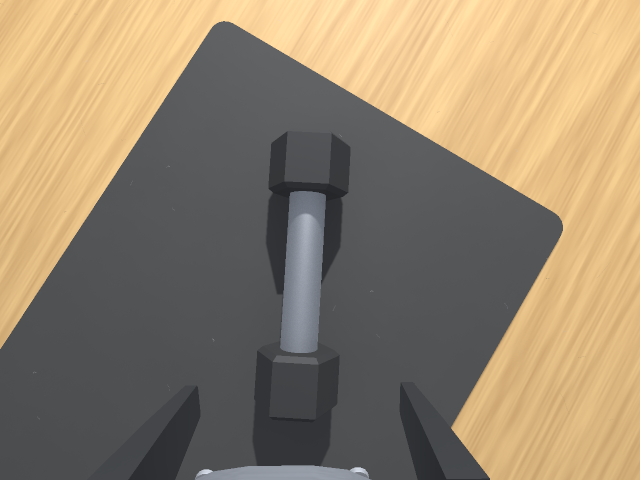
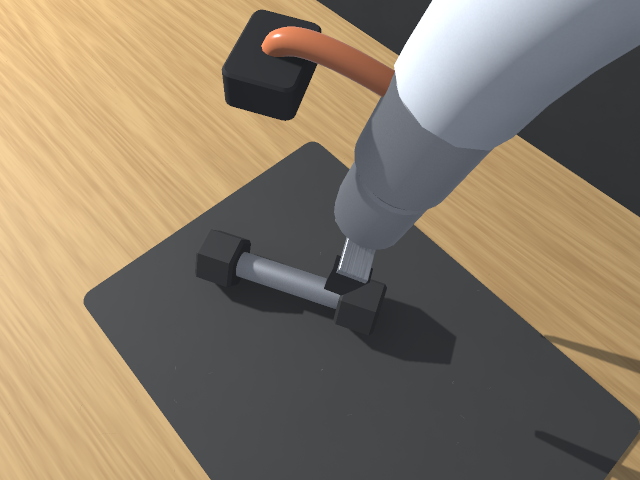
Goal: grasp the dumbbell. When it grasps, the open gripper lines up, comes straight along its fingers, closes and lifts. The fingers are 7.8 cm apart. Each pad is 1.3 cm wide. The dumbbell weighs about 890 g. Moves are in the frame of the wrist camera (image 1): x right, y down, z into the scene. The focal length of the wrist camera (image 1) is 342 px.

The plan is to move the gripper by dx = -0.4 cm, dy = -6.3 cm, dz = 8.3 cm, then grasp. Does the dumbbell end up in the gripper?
No

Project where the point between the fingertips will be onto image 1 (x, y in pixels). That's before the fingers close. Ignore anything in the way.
(300, 237)

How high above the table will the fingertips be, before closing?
3.3 cm

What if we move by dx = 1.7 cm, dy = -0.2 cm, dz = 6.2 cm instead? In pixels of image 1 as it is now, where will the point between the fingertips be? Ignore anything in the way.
(335, 345)

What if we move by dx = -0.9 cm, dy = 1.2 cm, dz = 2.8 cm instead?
(283, 396)

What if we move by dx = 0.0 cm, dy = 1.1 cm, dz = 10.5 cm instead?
(308, 344)
